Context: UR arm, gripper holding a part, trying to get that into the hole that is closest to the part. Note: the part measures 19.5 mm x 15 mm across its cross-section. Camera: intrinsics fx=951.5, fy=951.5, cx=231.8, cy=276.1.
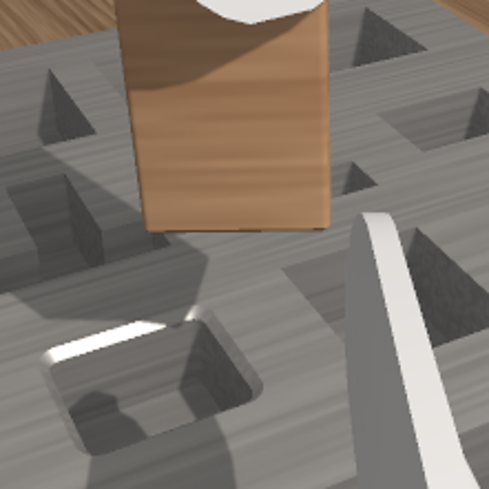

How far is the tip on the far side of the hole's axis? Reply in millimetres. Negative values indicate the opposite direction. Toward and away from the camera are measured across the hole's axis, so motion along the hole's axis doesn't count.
2.7

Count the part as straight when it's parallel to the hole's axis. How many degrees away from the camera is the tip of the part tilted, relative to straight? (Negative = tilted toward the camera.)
-7°

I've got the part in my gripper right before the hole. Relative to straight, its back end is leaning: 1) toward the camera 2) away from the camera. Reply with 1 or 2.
2

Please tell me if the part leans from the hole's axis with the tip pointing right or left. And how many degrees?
Right, 3 degrees

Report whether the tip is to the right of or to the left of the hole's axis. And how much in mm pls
Right, 11.4 mm

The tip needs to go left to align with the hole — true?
Yes

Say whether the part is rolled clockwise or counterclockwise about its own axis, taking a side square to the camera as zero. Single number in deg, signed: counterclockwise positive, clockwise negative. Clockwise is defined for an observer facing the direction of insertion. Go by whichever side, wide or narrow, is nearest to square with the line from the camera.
-7

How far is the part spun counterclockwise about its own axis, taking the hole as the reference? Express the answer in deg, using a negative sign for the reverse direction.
-31

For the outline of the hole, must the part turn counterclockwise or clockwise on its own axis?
Counterclockwise
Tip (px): (241, 201)
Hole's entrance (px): (149, 374)
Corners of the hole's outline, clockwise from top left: (44, 357), (200, 308), (258, 391), (89, 450)
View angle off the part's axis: 63 degrees
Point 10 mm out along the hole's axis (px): (144, 312)
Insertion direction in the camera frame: [0.00, 0.78, 0.63]
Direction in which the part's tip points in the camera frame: [0.07, 0.85, 0.52]
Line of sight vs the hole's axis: 46 degrees
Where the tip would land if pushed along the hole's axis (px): (240, 355)
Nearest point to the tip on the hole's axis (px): (137, 219)
